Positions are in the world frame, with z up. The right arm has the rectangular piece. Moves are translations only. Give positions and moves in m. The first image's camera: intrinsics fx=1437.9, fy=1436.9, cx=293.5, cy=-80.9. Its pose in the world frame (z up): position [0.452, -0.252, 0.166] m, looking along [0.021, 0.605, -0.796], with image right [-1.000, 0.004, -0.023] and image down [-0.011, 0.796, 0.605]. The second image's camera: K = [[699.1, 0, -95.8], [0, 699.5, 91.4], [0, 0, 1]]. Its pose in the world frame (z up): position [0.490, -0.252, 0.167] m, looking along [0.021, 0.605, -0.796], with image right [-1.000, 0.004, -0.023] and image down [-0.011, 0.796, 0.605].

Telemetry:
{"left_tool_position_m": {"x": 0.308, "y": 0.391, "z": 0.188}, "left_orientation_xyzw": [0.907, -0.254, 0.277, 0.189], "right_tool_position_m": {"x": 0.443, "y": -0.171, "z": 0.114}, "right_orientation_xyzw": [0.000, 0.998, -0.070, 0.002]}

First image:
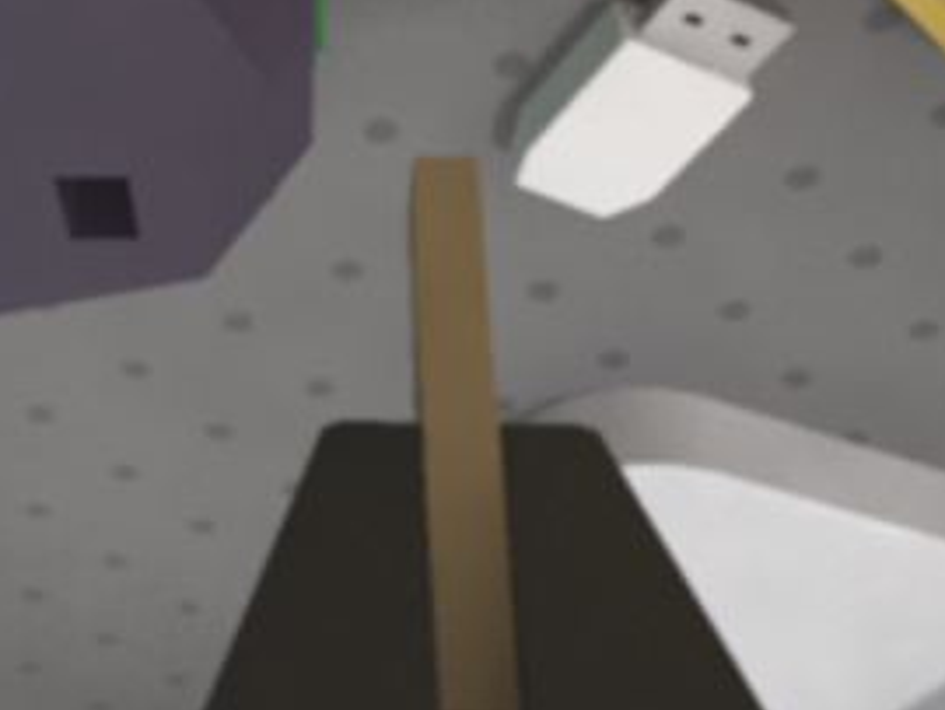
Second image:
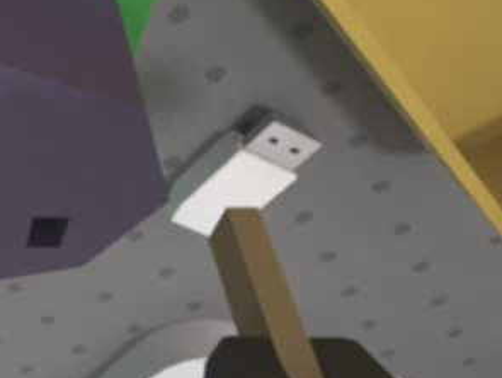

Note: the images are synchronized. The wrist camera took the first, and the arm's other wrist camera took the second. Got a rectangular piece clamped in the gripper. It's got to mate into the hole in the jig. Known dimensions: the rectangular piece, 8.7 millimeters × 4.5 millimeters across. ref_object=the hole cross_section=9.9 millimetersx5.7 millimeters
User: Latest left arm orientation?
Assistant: [0.907, -0.254, 0.277, 0.189]
